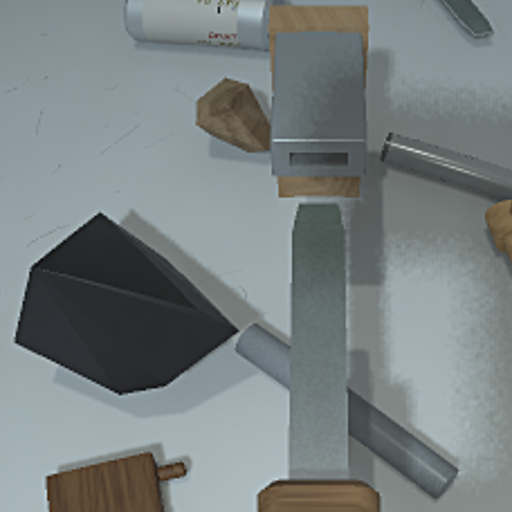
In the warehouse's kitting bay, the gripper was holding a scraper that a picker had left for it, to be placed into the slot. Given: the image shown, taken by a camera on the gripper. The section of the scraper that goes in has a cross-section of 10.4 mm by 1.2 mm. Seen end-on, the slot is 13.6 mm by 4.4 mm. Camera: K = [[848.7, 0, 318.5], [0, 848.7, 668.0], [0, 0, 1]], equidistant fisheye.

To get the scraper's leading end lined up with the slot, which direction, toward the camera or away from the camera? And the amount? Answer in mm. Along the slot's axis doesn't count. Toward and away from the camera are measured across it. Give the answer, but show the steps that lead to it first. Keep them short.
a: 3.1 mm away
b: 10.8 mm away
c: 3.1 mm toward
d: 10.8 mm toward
Tip at (318, 204), slot at (318, 159)
Gap along the axis ≈ 24.5 mm
Pushed straight in, it lands at (318, 126)
Its miss has a component of 32.5 px toward the camera
Scale that way ≈ 3.0 px/mm
Offset = 32.5 / 3.0 = 10.8 mm
Answer: b

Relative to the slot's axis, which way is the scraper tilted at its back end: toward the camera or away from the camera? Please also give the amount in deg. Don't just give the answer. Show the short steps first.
If it were straight, the scraper would be seen about 48° from end-on
It's seen about 48° from end-on
Its back end leans 48 - 48 = 0°
Answer: 0 degrees
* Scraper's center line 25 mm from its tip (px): (318, 298)
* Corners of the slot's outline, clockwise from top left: (289, 153), (348, 153), (348, 165), (289, 165)
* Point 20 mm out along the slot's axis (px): (318, 221)
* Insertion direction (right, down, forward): [0.00, -0.98, 0.19]
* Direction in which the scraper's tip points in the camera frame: [0.00, -0.98, 0.19]
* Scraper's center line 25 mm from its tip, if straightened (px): (318, 298)
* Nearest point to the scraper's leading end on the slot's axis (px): (318, 236)
